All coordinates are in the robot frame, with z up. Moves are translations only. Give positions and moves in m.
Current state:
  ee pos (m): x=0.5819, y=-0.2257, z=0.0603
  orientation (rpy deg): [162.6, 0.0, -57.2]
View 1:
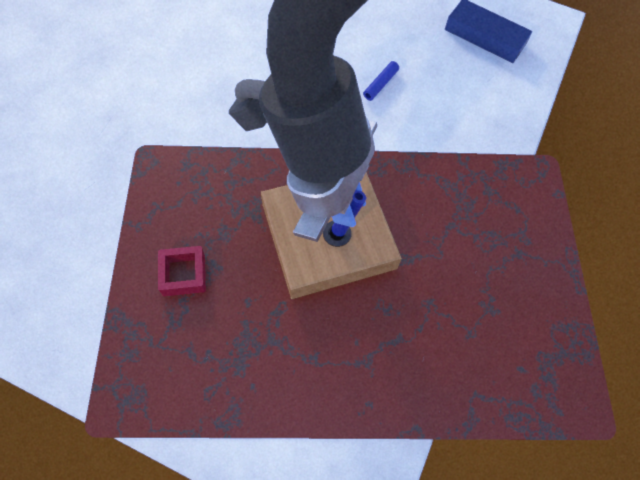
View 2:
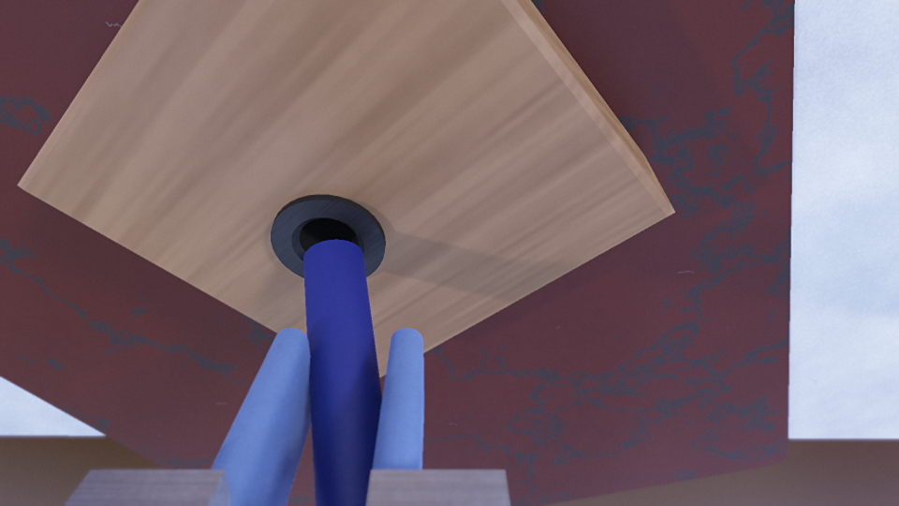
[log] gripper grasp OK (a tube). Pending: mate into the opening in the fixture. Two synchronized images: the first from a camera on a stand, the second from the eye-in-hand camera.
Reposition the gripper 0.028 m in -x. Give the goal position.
x=0.5539, y=-0.2257, z=0.0603
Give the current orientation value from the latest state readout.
[162.6, 0.0, -57.2]
